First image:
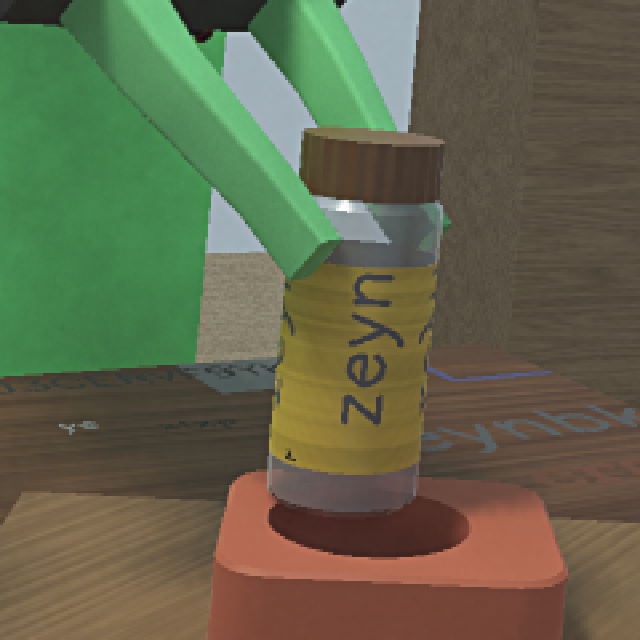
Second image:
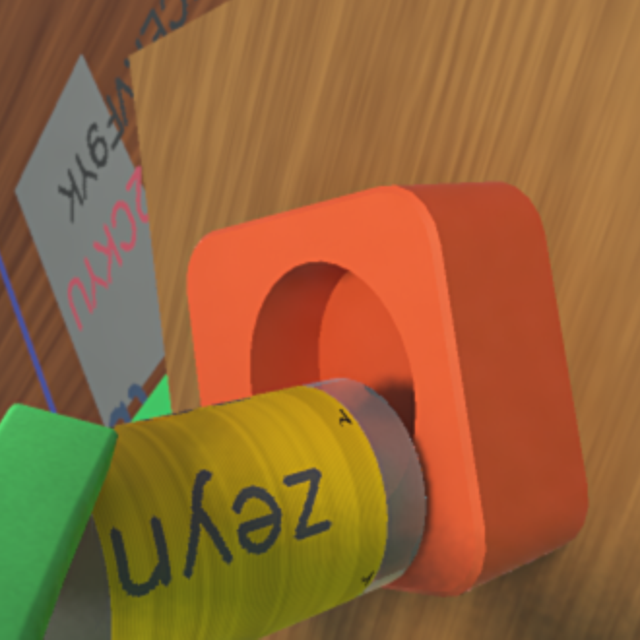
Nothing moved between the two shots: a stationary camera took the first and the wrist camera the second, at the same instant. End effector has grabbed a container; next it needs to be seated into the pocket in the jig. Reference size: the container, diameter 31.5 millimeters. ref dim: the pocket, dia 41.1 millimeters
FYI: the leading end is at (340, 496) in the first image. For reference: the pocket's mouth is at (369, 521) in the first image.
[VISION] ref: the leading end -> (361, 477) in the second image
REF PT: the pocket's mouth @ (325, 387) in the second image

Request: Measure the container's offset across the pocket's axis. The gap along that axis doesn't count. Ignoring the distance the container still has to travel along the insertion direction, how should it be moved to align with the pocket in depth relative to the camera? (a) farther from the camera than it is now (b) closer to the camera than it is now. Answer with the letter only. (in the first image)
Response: b
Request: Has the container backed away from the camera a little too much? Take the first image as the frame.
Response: Yes
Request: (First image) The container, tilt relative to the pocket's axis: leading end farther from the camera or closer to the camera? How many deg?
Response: 0°
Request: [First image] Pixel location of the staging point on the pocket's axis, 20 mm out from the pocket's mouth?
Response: (379, 422)
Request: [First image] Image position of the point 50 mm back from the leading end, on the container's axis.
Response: (363, 260)
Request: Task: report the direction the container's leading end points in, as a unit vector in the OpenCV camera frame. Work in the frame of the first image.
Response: [-0.09, 1.00, 0.01]
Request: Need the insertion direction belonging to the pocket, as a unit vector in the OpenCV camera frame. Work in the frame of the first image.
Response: [-0.09, 1.00, 0.01]
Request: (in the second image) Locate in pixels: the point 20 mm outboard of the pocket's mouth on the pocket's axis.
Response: (222, 410)
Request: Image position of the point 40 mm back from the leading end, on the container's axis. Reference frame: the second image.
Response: (131, 550)
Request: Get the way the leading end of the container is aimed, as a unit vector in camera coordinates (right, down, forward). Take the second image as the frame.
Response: [0.72, -0.02, 0.70]
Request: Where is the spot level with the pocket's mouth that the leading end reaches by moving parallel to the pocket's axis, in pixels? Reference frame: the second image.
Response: (362, 477)
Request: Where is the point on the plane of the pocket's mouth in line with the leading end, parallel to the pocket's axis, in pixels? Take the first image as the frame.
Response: (340, 496)
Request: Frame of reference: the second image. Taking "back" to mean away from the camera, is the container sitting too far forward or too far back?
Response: too far forward
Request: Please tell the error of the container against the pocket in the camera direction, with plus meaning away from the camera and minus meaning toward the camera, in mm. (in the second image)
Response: -3.7 mm
